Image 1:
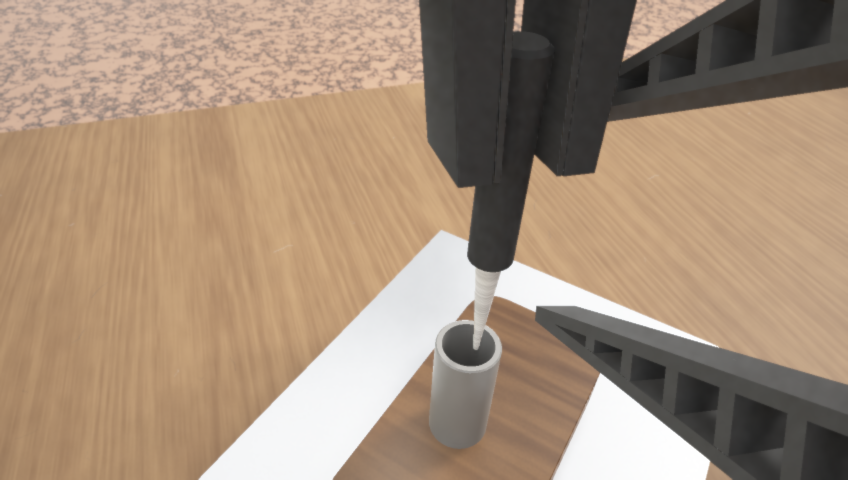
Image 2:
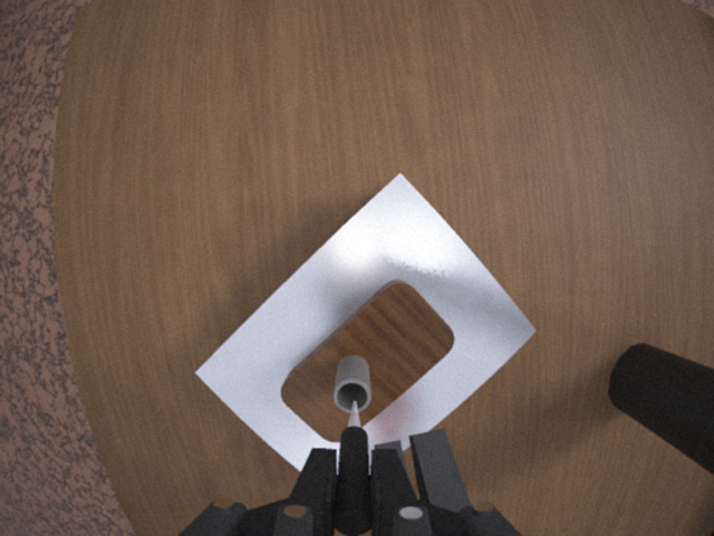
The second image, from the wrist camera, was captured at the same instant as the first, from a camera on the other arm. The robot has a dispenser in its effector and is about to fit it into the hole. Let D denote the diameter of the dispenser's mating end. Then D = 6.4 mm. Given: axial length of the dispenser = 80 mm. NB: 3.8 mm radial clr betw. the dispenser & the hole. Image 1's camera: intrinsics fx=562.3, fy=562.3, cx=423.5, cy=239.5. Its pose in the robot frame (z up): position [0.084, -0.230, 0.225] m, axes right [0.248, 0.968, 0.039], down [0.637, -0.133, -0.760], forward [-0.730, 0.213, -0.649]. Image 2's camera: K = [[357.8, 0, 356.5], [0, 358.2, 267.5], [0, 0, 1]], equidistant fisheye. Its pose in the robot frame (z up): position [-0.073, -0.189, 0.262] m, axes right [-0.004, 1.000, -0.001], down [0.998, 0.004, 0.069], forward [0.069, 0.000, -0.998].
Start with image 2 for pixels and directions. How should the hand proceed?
It's lined up and straight, so guide it straight in.
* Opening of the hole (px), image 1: (468, 344)
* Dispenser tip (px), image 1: (475, 347)
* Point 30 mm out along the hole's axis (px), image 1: (480, 260)
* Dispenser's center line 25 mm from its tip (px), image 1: (486, 278)
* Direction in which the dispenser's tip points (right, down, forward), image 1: [-0.04, 0.76, 0.65]
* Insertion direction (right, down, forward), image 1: [-0.04, 0.76, 0.65]
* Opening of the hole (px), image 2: (352, 396)
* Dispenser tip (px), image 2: (354, 402)
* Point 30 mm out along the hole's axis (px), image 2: (351, 428)
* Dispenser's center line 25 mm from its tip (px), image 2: (354, 428)
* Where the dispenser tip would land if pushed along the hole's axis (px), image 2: (354, 401)
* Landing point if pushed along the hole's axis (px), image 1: (475, 350)
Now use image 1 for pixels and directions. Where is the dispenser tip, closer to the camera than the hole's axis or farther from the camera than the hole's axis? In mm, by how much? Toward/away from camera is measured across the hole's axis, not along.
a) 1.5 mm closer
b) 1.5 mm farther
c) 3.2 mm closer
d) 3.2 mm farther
a
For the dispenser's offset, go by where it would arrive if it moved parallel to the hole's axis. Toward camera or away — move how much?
1.5 mm away from the camera.
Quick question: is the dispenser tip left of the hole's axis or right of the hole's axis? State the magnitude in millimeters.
2.0 mm right
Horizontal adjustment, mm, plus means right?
-2.0 mm
